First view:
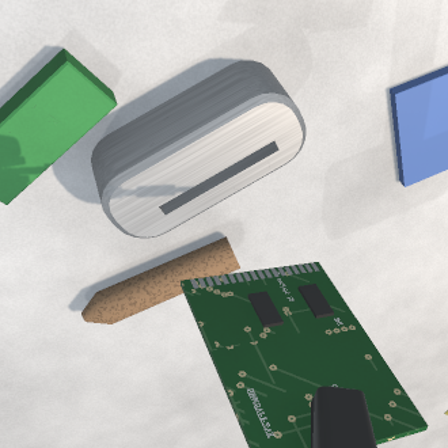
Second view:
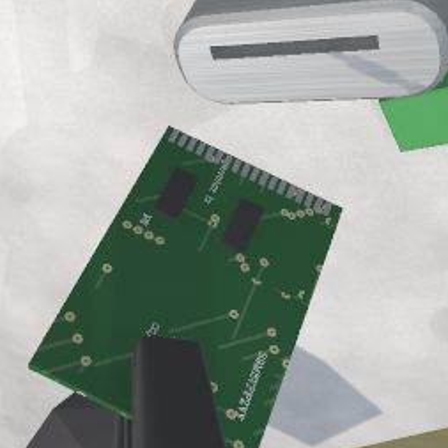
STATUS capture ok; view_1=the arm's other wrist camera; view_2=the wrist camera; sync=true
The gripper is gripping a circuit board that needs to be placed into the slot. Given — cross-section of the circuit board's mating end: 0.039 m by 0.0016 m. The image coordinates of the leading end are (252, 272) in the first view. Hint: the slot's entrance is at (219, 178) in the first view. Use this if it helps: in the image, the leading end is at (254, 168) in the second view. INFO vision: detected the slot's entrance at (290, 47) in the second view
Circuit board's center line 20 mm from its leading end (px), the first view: (280, 322)
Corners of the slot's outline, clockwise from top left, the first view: (158, 206), (274, 140), (279, 149), (165, 215)
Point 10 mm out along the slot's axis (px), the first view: (228, 196)
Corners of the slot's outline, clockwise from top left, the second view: (209, 46), (377, 34), (379, 49), (213, 59)
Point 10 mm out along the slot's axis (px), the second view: (280, 72)
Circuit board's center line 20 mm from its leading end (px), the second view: (221, 239)
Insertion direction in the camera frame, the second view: [0.34, -0.71, 0.62]
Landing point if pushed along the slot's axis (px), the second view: (303, 46)
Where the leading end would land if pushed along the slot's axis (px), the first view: (210, 183)

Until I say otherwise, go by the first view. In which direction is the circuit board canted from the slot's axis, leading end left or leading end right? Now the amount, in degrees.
3 deg left

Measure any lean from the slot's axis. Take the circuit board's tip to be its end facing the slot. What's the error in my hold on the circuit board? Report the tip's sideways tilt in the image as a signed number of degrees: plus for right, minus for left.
-3°

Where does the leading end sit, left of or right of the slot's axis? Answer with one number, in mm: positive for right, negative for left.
-3.1

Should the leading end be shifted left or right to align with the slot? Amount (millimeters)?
3.1 mm right

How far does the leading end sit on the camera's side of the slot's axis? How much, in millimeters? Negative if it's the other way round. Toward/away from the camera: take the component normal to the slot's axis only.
-0.4

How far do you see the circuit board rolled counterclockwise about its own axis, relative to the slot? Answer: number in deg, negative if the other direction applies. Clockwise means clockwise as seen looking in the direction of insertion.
-33

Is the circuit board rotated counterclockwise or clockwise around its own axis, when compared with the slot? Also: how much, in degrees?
33 deg clockwise
